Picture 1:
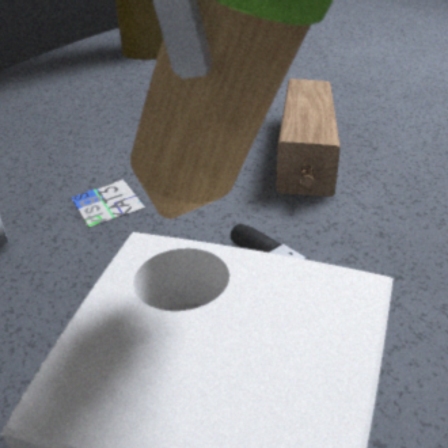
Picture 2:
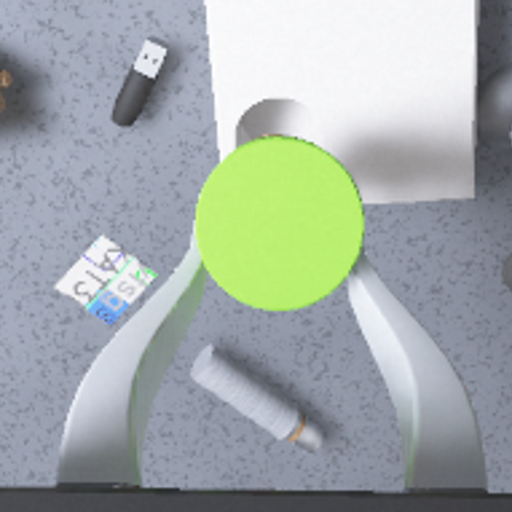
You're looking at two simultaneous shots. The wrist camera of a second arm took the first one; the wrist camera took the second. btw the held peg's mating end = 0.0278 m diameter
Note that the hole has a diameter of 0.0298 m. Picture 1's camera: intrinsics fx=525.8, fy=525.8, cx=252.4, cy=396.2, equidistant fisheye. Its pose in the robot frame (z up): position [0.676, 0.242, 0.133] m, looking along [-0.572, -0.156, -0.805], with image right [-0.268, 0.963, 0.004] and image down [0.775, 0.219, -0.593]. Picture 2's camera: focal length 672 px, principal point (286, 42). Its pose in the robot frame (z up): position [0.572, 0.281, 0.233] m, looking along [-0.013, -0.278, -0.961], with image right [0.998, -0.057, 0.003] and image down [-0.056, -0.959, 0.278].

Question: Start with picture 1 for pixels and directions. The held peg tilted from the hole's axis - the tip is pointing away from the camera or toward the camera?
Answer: away
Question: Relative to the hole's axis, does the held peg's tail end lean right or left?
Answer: right
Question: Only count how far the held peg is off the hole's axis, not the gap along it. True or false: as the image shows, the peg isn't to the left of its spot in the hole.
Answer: False
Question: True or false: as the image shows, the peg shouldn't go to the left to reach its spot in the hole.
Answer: True
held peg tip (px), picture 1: (168, 210)
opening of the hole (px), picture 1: (181, 277)
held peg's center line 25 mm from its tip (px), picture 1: (192, 141)
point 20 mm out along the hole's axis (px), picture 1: (174, 224)
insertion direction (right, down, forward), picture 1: [0.00, 0.59, 0.81]
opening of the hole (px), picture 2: (278, 139)
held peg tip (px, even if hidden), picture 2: (274, 179)
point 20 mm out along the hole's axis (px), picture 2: (278, 167)
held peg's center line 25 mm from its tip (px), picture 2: (276, 188)
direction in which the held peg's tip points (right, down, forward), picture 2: [-0.03, 0.10, 0.99]
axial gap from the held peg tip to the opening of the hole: 24 mm
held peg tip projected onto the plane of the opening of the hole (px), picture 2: (275, 145)
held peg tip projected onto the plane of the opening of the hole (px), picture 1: (176, 274)
